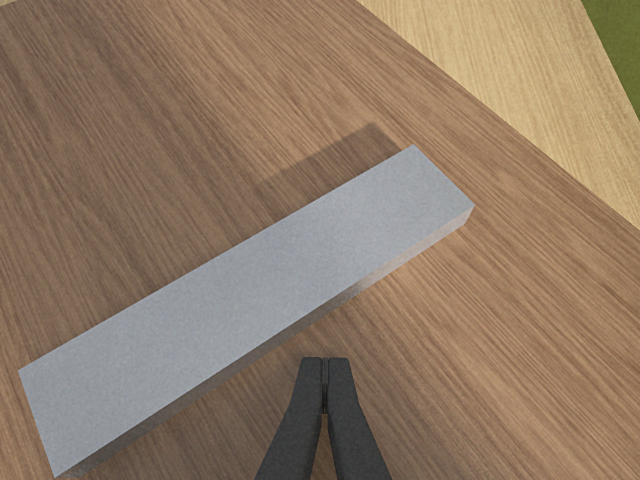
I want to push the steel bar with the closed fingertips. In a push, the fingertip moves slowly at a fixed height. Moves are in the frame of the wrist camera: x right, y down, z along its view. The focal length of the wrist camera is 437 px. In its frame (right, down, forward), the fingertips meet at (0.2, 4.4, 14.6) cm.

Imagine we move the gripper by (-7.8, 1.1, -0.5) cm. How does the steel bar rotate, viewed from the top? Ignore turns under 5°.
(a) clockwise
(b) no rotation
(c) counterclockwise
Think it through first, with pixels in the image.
The push goes from (325, 372) to (81, 410).
In the image, it goes mostly left.
The center of mass is at (269, 287).
The push's line passes below the center of mass.
Pushing left, below the center of mass, turns it clockwise.
Answer: a

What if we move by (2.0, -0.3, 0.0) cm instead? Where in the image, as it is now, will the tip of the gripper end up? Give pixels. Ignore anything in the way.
(385, 363)

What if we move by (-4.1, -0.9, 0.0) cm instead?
(202, 345)

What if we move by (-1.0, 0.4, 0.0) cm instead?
(294, 384)
